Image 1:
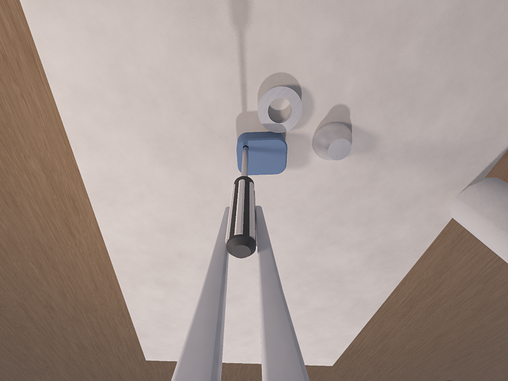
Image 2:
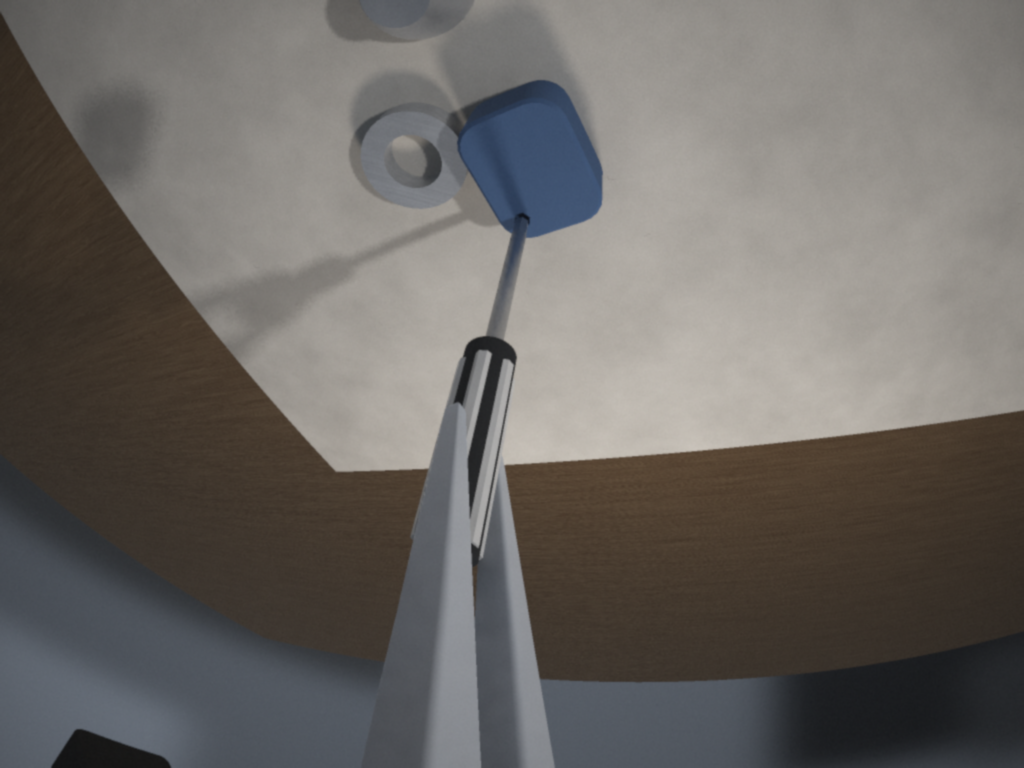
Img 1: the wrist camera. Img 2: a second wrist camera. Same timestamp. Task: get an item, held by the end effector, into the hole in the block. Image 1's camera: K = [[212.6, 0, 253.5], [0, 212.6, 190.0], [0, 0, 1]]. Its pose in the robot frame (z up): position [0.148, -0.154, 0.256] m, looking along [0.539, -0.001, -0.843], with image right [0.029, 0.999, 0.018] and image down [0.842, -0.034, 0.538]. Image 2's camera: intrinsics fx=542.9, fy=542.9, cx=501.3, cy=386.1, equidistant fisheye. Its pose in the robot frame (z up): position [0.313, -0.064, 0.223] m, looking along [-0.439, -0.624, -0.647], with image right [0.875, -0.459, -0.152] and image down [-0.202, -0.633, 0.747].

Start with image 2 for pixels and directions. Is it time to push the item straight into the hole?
Yes. It's lined up and straight, so guide it straight in.
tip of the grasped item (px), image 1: (245, 149)
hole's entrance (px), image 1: (245, 148)
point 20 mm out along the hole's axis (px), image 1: (245, 155)
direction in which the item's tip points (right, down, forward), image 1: [-0.02, -0.54, 0.84]
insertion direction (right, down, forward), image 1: [-0.02, -0.54, 0.84]
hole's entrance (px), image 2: (521, 220)
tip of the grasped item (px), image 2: (521, 222)
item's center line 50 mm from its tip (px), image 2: (504, 297)
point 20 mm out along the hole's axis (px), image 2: (515, 246)
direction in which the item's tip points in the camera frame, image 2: [0.15, -0.75, 0.65]
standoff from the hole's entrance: 2 mm
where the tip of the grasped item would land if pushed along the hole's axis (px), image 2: (522, 220)
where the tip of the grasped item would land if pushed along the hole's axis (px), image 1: (245, 148)
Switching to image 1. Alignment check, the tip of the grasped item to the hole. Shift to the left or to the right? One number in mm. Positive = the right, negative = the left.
0
